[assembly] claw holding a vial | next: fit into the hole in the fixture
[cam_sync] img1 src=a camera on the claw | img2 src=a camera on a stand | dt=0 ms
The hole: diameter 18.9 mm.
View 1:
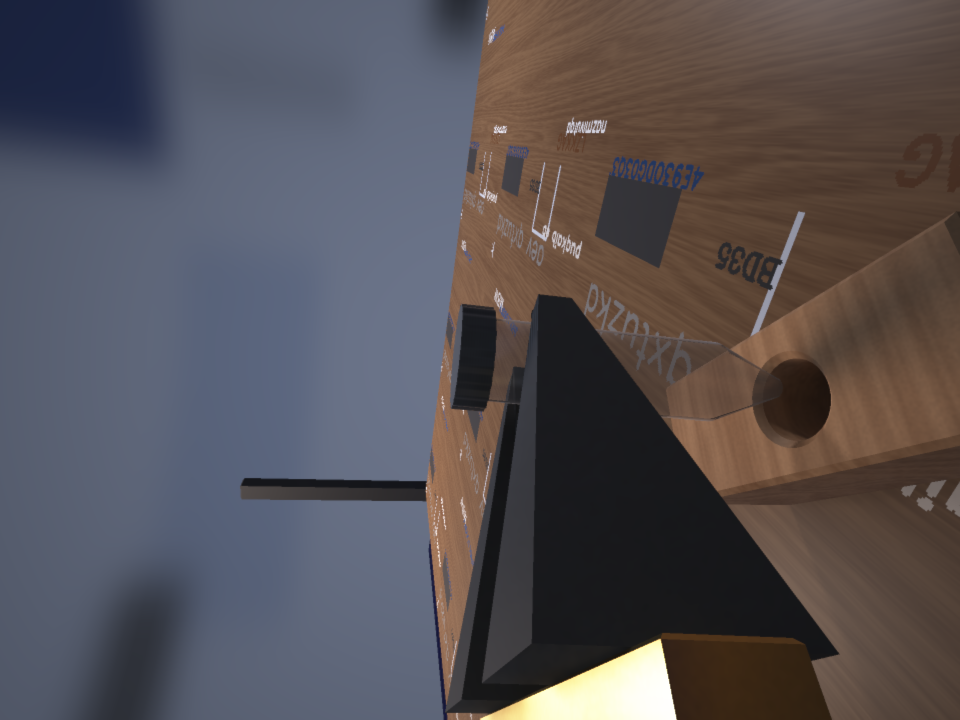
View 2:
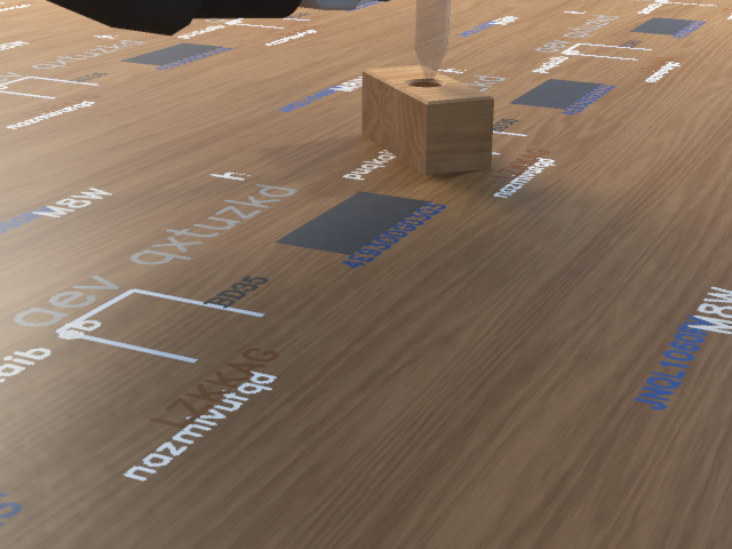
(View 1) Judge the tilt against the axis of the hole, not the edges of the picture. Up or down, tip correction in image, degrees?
Up 2°
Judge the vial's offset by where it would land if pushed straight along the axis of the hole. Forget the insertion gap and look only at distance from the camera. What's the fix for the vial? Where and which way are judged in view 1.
Move it toward the camera.
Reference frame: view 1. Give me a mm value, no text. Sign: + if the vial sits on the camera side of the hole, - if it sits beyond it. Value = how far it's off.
-2
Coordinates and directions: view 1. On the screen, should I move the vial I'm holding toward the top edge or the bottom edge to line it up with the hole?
bottom
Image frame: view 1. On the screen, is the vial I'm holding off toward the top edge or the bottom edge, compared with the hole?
top
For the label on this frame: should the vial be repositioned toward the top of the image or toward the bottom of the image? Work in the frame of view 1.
Bottom
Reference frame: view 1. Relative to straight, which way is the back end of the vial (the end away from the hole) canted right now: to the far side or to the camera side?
Far side
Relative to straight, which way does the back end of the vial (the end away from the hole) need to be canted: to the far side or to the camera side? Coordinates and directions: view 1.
Camera side
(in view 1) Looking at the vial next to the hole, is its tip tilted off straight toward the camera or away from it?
Its tip is tilted off toward the camera.
